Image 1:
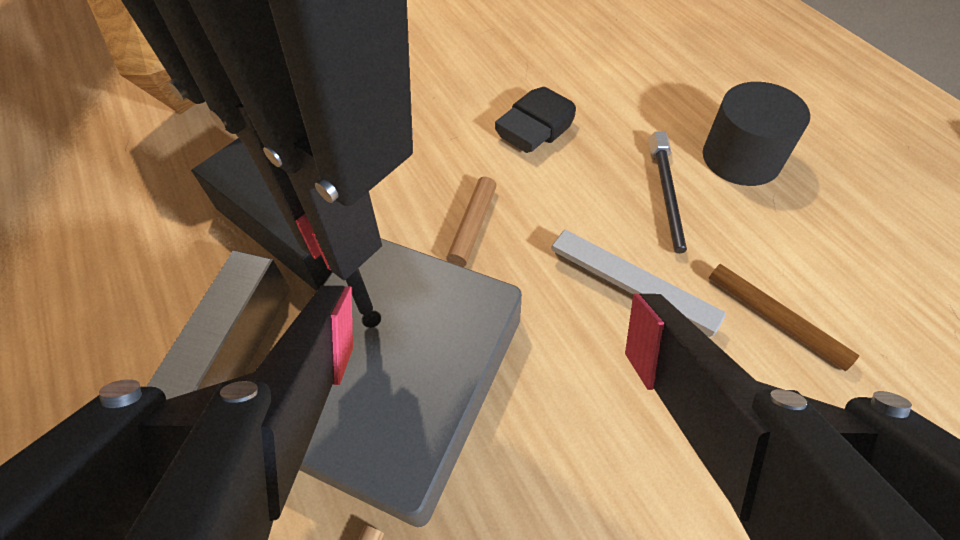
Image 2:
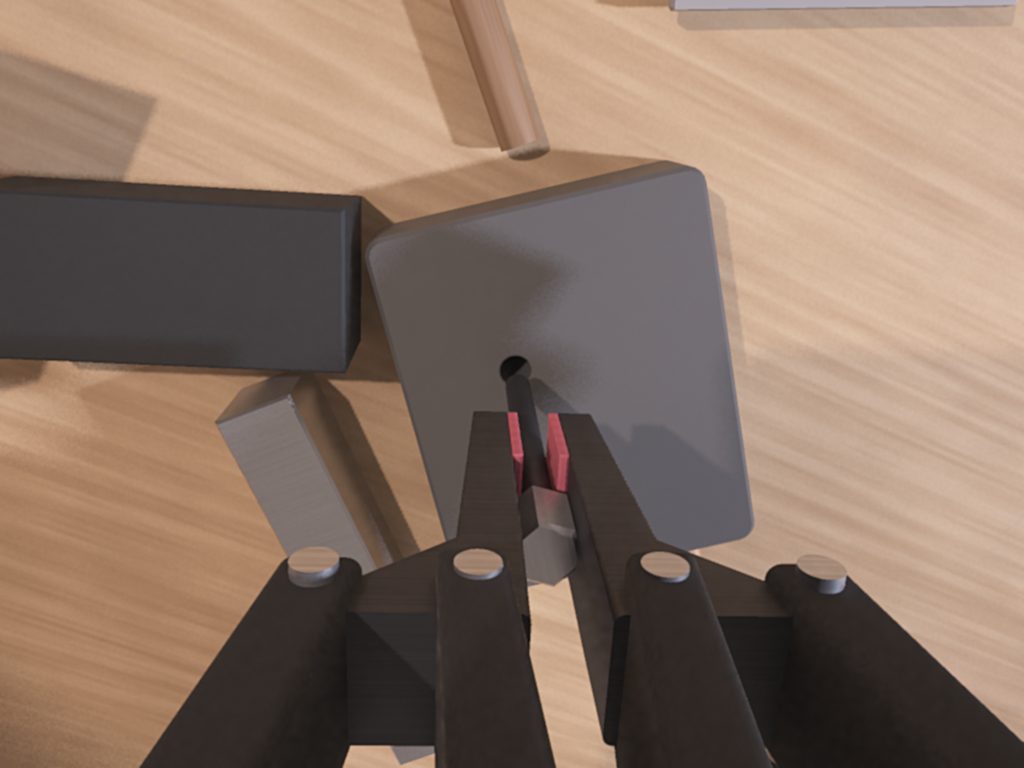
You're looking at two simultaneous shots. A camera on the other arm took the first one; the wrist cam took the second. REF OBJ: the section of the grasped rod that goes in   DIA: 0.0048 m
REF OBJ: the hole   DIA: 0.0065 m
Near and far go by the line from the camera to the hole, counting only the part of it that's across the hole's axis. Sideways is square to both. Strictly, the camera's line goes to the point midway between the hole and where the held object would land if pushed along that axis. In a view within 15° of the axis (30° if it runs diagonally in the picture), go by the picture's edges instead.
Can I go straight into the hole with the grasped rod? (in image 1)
Yes. It's lined up and straight, so push it straight in.
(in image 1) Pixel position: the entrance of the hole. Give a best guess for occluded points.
(371, 319)
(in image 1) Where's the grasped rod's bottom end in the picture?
(365, 308)
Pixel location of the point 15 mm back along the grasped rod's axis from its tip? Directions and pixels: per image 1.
(356, 284)
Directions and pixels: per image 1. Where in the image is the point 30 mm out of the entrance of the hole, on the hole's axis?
(352, 270)
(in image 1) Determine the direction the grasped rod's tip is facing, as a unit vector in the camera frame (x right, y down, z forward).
[0.03, 0.55, 0.83]
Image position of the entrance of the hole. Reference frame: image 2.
(515, 370)
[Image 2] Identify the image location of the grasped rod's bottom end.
(517, 385)
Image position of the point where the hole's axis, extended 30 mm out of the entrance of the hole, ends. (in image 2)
(525, 425)
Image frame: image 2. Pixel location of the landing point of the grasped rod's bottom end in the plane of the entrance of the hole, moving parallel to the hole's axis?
(515, 373)
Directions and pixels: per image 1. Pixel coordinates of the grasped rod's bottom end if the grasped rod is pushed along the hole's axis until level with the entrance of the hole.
(370, 320)
